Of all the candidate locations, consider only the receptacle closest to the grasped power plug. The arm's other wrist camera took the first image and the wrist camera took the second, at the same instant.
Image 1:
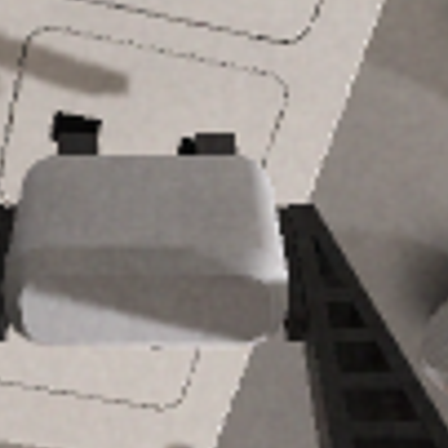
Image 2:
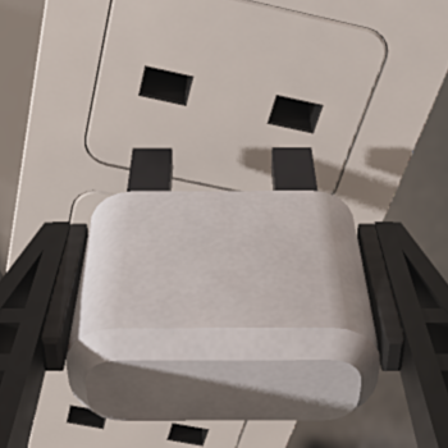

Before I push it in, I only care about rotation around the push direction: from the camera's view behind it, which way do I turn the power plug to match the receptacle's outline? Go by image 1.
Clockwise

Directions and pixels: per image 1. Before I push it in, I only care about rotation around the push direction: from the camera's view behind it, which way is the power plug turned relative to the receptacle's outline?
Counterclockwise

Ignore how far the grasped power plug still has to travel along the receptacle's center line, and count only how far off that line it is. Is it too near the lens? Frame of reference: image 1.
Yes

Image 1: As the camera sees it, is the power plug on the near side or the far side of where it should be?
the near side

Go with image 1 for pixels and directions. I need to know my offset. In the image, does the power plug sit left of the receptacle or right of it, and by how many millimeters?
Right of it, 1.4 mm

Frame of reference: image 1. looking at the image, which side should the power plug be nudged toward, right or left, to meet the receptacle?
left

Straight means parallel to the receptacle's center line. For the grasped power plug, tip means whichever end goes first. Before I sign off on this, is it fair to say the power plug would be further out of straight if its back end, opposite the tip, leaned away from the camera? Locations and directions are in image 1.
No

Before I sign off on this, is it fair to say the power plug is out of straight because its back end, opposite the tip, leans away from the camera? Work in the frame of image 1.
No
